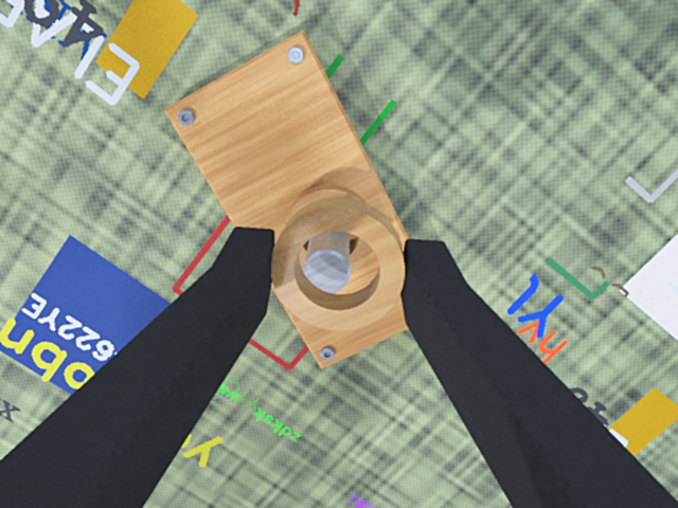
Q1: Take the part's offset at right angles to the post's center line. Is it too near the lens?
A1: Yes

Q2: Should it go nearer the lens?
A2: No

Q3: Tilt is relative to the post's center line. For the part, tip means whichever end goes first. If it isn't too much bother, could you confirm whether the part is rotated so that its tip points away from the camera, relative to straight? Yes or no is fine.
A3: No

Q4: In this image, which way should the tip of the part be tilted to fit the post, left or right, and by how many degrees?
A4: Left, 4 degrees

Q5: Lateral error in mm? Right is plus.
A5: 3.0 mm

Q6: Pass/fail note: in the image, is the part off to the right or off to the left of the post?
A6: Off to the right
